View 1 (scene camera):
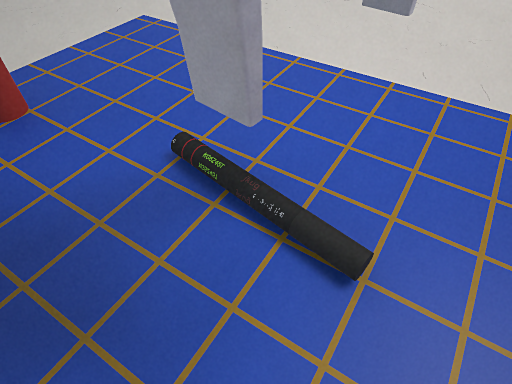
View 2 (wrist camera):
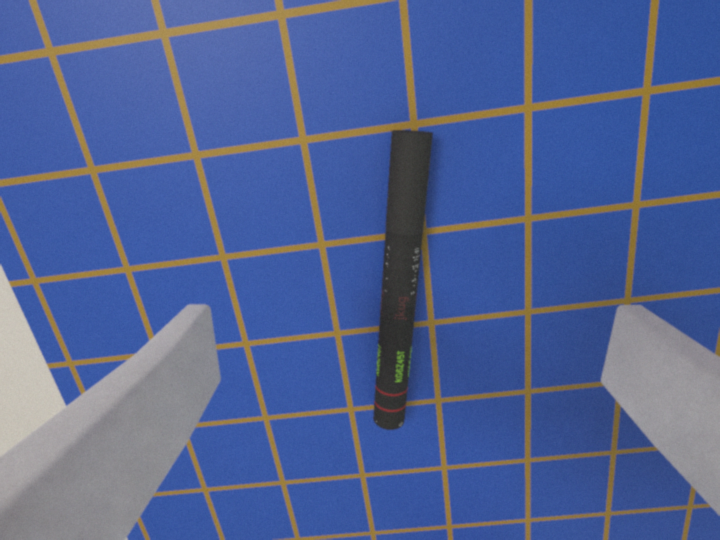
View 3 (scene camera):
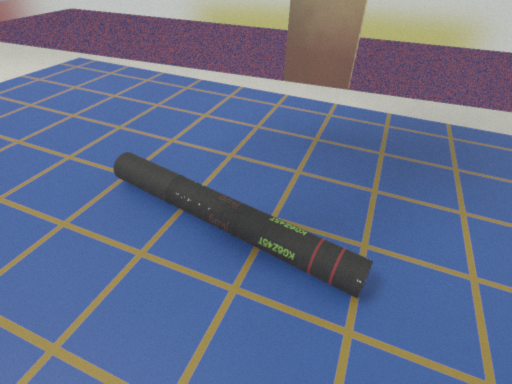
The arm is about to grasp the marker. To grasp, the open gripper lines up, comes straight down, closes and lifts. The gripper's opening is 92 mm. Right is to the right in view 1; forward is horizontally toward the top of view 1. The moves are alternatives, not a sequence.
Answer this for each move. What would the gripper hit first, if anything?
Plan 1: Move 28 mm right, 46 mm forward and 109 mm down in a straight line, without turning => The marker
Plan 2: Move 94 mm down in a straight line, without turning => Nothing
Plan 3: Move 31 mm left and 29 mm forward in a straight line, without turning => Nothing
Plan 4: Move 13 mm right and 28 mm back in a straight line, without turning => Nothing
